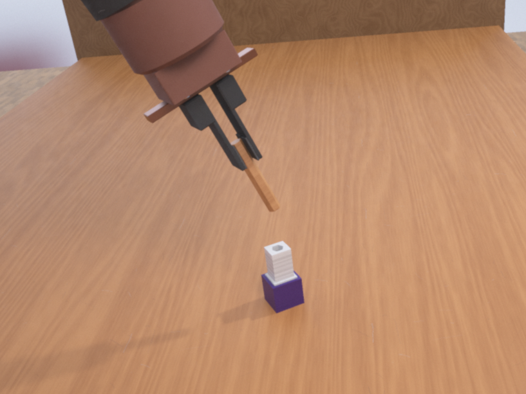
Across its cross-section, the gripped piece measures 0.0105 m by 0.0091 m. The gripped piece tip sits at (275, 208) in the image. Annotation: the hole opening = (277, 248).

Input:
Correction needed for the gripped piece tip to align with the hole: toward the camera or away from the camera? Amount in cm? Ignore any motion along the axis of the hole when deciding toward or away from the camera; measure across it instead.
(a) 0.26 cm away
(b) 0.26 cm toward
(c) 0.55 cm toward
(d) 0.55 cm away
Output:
d
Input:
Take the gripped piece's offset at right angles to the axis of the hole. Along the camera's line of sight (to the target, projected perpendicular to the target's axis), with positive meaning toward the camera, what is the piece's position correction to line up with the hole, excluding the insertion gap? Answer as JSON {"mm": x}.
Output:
{"mm": -5.5}
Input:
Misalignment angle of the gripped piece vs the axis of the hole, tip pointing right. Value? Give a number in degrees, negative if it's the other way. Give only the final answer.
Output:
21
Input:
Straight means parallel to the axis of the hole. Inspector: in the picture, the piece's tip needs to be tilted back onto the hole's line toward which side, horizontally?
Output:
Left
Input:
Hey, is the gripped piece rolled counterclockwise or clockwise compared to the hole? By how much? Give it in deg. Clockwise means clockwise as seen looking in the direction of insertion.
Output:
Unclear from this view: probably between 20 deg clockwise and 16 deg counterclockwise. A closer look or another angle would help.
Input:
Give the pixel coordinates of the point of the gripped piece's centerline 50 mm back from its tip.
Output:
(244, 157)
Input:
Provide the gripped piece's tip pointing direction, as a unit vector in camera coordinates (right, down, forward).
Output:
[0.44, 0.78, 0.44]
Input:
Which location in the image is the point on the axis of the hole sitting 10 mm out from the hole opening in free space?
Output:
(276, 237)
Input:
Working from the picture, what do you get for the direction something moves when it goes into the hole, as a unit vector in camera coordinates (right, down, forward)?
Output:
[0.09, 0.88, 0.46]
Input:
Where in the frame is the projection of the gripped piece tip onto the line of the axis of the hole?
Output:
(271, 205)
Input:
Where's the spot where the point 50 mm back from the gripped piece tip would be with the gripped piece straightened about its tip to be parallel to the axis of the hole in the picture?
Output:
(267, 151)
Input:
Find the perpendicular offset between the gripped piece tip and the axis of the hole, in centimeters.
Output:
0.60 cm
